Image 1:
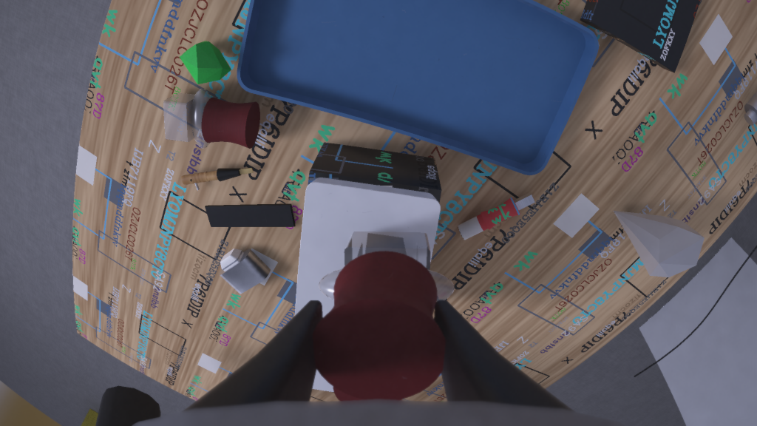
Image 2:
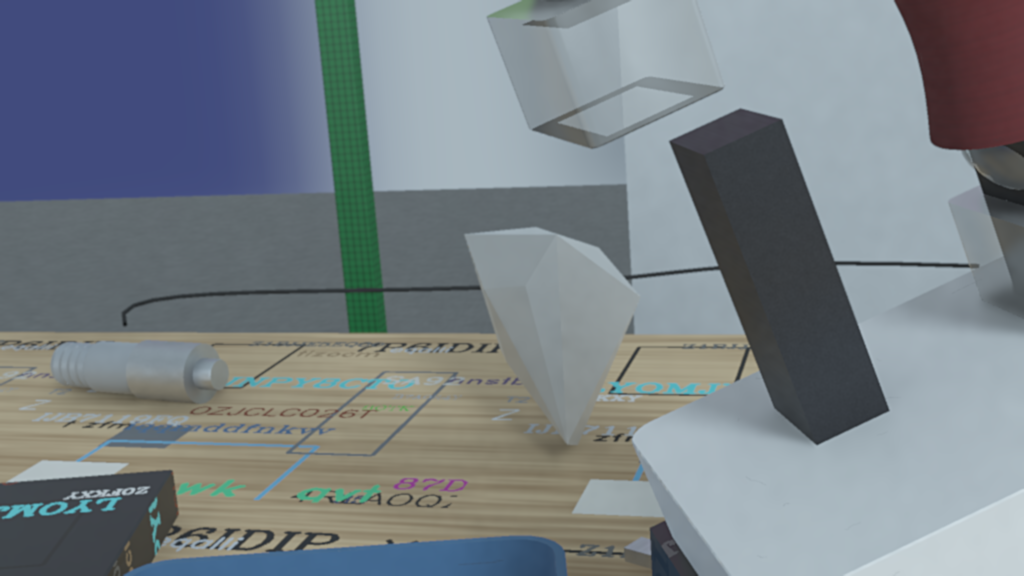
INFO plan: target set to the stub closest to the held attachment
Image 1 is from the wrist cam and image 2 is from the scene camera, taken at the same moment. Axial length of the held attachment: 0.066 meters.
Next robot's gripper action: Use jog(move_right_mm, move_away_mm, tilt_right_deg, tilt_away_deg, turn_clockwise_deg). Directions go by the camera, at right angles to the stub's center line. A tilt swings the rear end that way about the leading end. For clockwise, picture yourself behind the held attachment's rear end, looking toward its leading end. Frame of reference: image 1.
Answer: jog(-2.3, 13.6, 4, -1, 8)

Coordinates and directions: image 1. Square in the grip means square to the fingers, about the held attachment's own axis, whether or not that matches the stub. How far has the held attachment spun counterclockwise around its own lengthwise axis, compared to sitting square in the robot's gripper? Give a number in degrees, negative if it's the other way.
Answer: 0
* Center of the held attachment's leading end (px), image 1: [389, 259]
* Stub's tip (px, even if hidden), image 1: [385, 281]
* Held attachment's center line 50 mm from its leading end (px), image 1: [382, 321]
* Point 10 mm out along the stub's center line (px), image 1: [385, 291]
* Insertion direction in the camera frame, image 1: [0.00, -0.21, 0.98]
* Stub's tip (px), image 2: [722, 130]
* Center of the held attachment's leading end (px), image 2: [622, 110]
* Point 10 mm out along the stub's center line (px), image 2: [700, 72]
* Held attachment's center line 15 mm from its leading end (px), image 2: [590, 19]
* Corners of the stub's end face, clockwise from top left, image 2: [668, 140], [740, 108], [782, 118], [703, 154]
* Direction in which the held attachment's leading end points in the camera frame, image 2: [0.35, 0.88, 0.32]
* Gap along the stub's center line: 9.7 mm
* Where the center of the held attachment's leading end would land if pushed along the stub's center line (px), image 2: [645, 166]
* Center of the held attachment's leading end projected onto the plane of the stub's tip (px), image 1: [388, 251]
